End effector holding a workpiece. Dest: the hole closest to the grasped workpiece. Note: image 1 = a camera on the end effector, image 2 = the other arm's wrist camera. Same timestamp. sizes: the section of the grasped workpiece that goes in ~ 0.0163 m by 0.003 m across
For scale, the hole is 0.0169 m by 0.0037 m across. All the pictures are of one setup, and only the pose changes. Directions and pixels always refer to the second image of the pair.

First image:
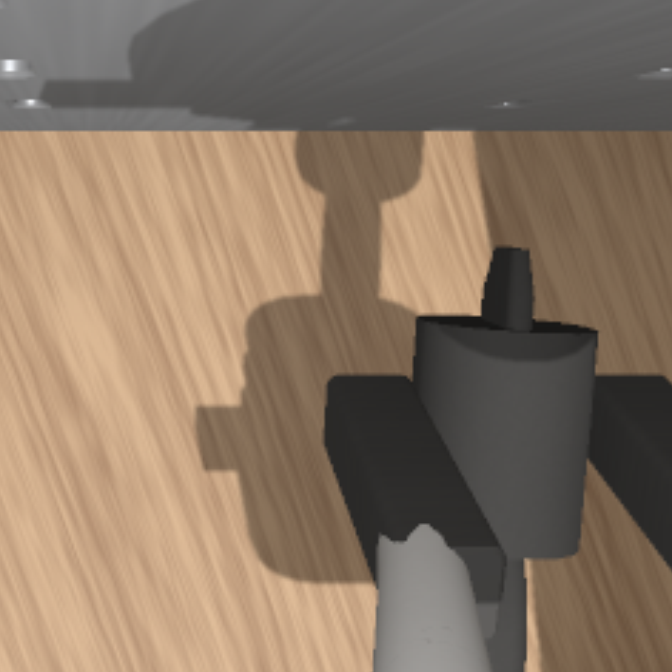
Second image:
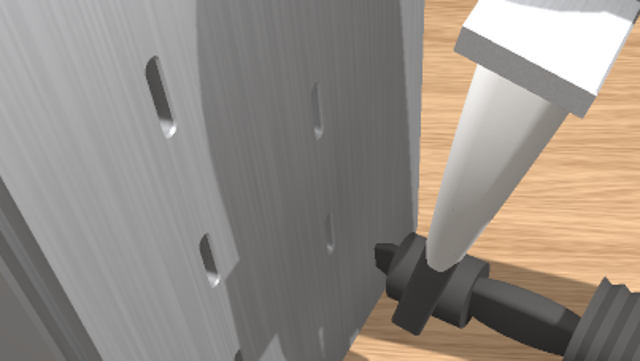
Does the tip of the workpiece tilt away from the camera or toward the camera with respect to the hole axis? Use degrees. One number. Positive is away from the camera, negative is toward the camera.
+2
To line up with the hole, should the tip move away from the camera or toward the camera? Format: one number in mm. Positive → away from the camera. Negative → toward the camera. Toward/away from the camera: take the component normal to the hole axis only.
-2.2

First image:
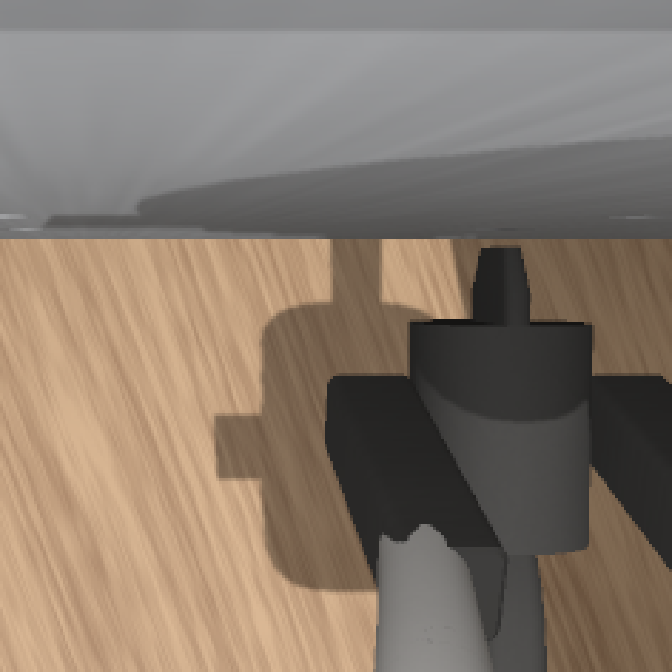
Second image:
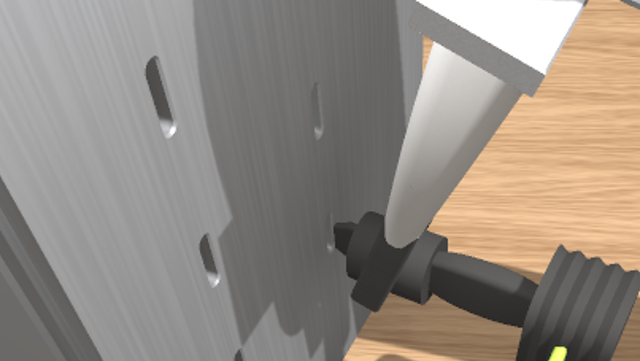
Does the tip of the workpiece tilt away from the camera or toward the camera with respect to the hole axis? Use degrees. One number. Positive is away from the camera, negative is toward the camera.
0
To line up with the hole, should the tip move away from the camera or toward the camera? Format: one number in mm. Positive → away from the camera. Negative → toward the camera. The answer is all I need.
0.0

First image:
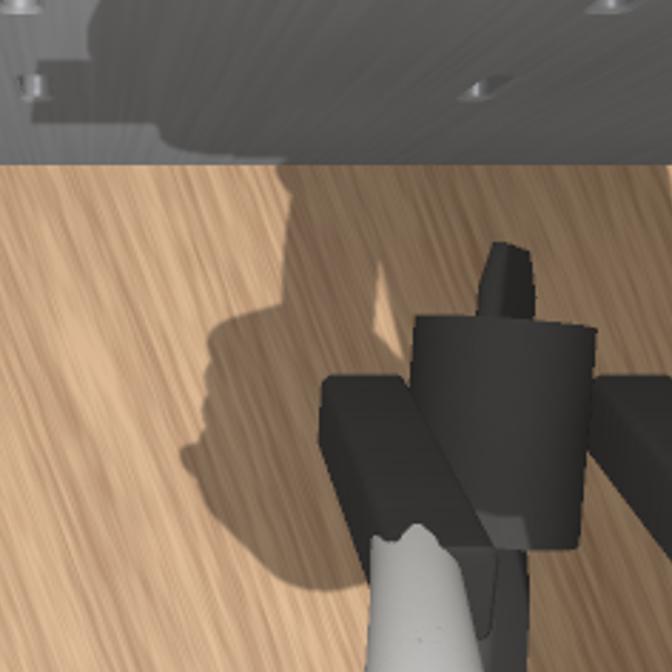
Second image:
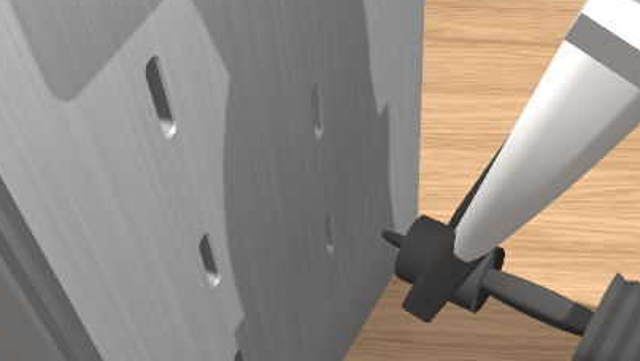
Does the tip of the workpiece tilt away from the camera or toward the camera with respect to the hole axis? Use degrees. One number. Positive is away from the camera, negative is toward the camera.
+3
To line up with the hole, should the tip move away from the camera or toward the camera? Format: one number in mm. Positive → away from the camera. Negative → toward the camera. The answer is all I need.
+5.8

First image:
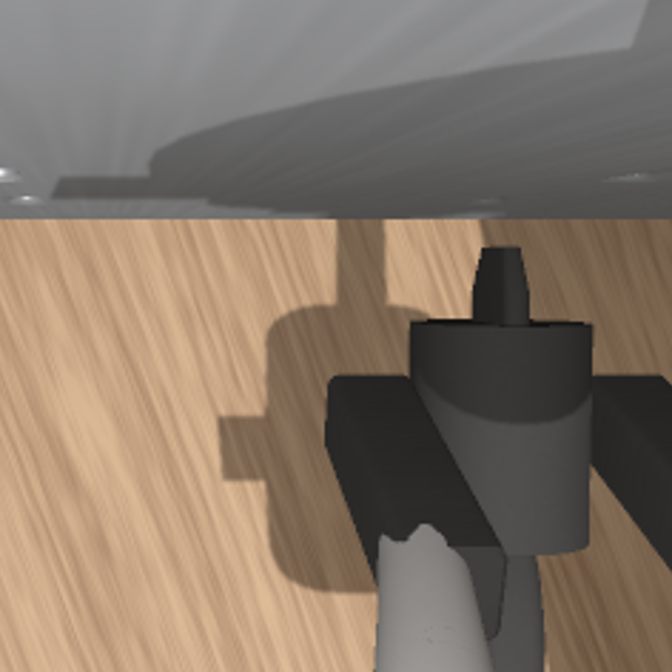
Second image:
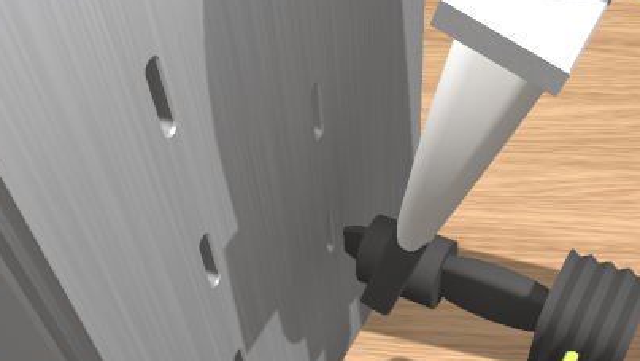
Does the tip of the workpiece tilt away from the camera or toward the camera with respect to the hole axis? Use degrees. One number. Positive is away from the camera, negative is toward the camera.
0
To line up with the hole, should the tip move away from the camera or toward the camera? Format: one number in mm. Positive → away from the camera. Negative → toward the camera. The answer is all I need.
0.0
